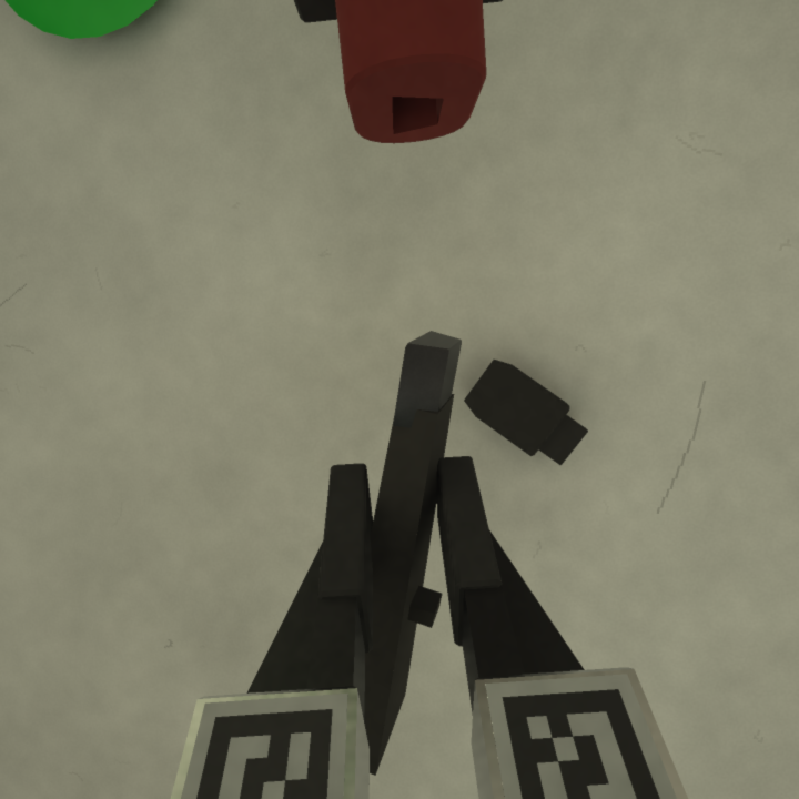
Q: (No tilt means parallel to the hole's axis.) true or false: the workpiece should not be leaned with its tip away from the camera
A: false
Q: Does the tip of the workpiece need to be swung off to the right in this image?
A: No.
